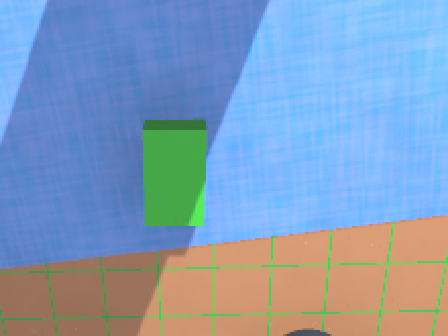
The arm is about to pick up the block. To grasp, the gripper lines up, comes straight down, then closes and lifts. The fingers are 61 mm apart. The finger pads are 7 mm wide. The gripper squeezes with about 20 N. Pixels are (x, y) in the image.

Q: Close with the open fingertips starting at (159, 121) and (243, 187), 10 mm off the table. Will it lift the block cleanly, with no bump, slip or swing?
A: No
